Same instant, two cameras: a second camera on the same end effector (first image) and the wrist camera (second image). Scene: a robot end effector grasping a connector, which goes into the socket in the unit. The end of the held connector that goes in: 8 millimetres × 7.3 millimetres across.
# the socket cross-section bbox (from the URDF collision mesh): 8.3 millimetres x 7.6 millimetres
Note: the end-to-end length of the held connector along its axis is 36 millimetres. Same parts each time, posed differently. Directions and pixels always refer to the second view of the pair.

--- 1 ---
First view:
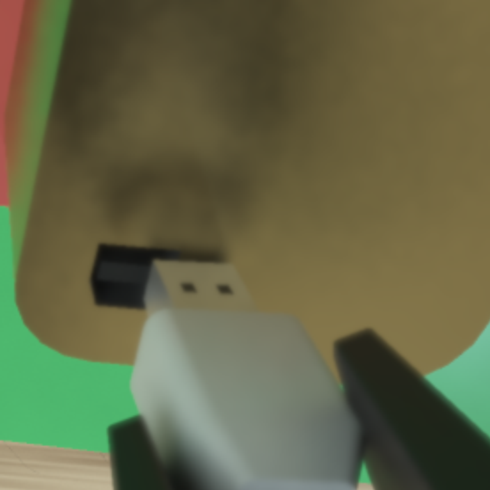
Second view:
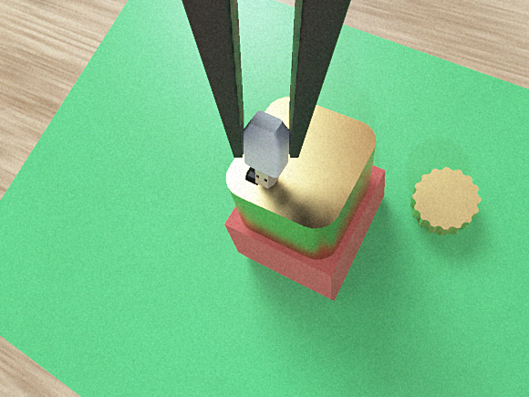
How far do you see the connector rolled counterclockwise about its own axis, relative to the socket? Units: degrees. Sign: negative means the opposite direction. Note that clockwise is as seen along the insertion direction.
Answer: 0
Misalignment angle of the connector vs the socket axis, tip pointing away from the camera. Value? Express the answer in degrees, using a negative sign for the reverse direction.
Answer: -2
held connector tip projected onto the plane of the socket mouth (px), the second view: x=266, y=180
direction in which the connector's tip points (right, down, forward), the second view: [0.00, 0.49, 0.87]

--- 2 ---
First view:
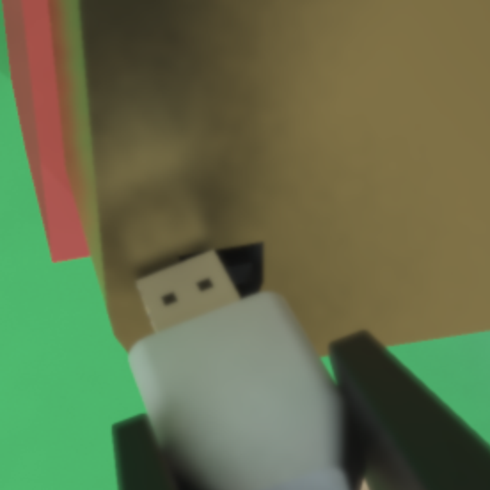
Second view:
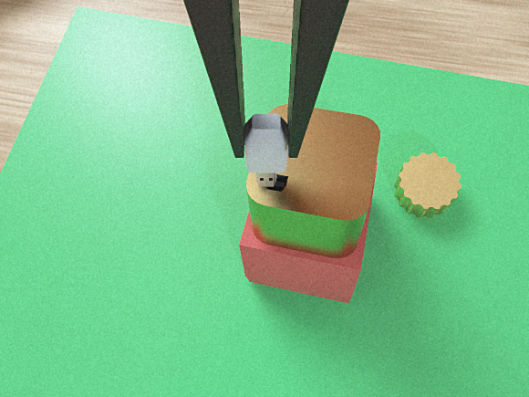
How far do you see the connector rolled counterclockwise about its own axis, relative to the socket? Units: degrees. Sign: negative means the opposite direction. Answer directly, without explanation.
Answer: +14
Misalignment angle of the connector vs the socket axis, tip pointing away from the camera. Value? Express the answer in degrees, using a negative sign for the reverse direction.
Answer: +1
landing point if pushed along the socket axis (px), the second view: x=266, y=180
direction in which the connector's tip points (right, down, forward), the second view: [0.00, 0.49, 0.87]

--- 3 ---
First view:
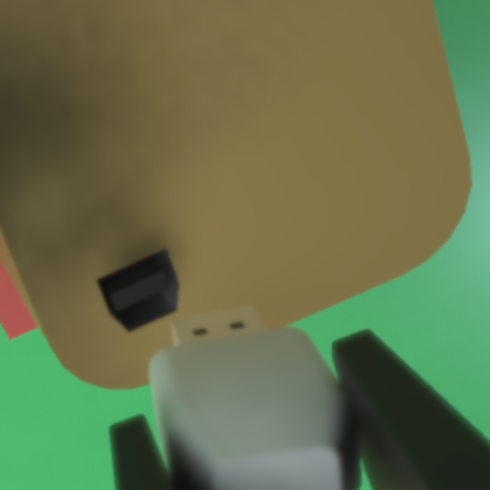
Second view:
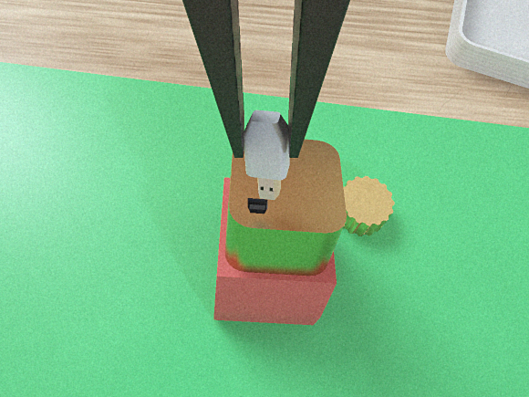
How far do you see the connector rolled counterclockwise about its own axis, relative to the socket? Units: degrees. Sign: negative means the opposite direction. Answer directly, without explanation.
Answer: -12
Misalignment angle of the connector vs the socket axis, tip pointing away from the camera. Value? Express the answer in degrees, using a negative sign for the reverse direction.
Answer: -5
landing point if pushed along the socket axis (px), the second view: x=265, y=212
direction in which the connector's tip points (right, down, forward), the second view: [0.04, 0.70, 0.72]

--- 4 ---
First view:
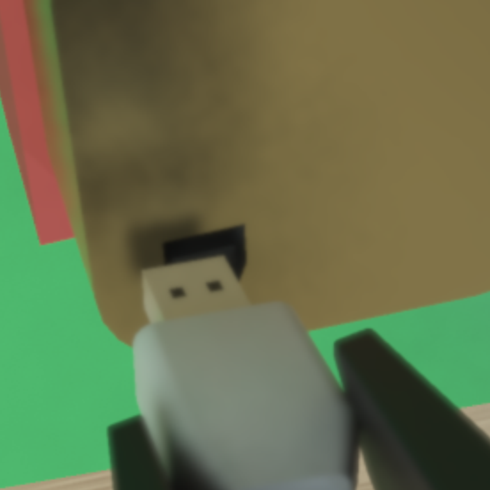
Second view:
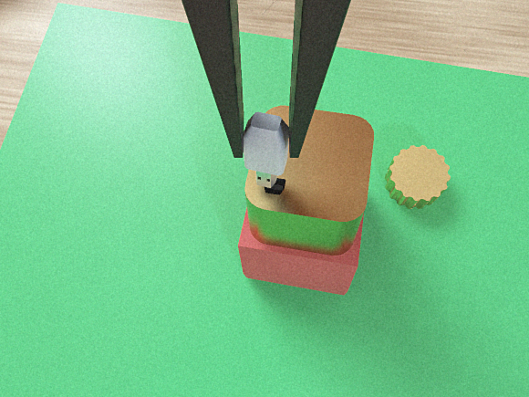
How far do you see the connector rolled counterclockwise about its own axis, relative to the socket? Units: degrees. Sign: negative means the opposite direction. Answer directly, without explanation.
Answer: -4
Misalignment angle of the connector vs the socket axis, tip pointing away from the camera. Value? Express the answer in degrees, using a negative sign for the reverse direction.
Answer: -2
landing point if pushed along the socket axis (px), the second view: x=266, y=184
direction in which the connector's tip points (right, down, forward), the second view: [0.00, 0.49, 0.87]
